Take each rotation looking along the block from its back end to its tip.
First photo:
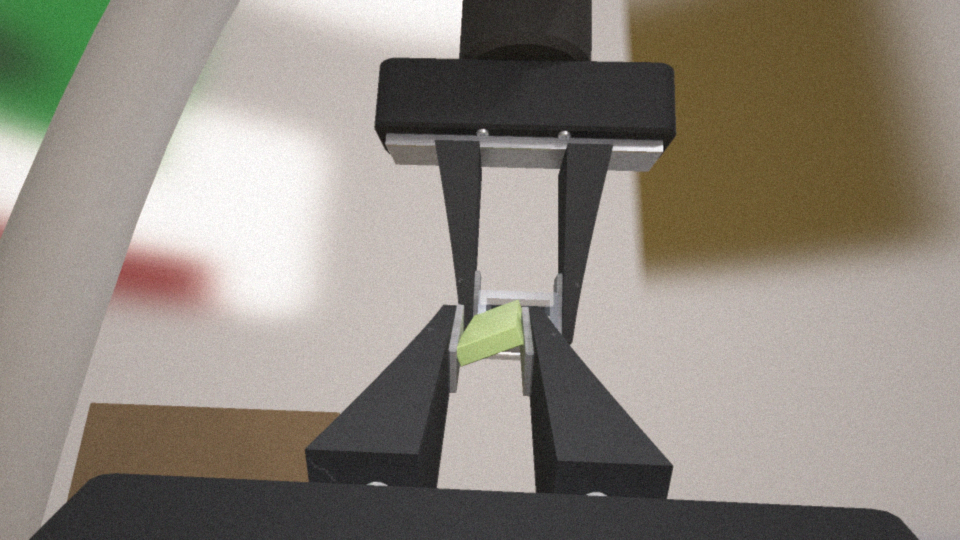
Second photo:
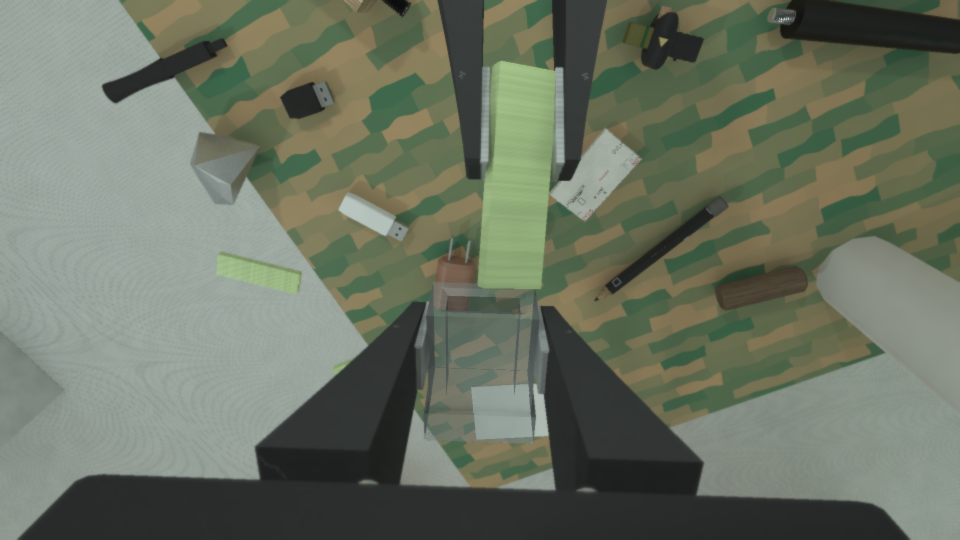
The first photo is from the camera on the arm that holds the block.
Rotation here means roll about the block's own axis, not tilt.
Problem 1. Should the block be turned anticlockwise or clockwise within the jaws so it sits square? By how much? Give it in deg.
clockwise, 23°
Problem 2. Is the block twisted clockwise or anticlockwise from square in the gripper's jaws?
anticlockwise
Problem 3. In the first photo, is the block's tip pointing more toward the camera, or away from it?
away
